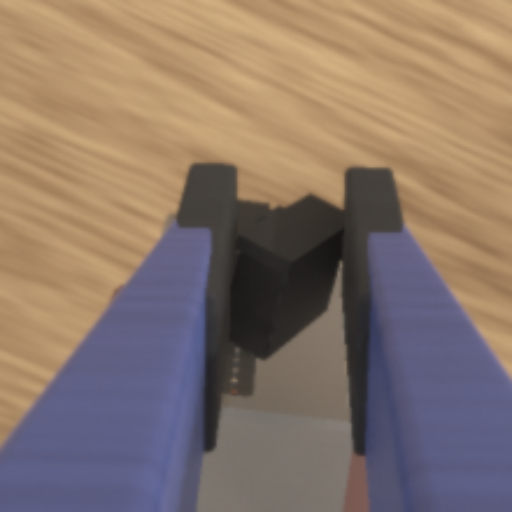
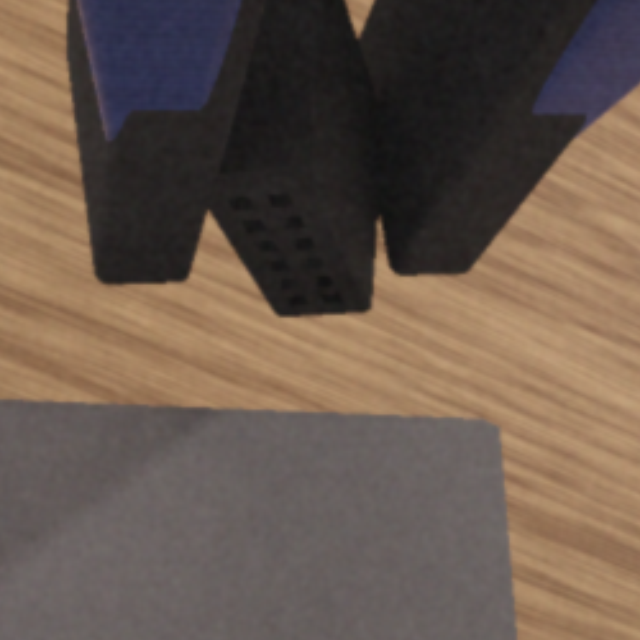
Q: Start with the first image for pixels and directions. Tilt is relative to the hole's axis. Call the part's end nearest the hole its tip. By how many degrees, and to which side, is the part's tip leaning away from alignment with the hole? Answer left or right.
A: 7 degrees, left

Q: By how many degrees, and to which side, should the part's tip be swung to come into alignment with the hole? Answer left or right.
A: 7 degrees, right

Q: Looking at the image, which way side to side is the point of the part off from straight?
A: Left

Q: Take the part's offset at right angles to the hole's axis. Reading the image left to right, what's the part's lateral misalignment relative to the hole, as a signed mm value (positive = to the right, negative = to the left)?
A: +5.8 mm

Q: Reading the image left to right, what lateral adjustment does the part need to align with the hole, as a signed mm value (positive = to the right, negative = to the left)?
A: -5.8 mm

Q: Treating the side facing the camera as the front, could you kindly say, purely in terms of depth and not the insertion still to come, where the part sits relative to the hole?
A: In front of it

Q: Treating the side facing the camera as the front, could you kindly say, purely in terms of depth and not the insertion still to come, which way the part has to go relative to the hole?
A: Toward the back

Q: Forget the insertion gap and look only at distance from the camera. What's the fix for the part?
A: Move it away from the camera.

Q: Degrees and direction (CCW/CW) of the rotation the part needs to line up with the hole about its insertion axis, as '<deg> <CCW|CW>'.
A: 29 CCW

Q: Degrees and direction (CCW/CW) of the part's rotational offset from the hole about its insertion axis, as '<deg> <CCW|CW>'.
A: 29 CW

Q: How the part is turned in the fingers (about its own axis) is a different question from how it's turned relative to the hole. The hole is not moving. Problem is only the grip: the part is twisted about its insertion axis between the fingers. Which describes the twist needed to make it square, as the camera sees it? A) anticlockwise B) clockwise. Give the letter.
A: A
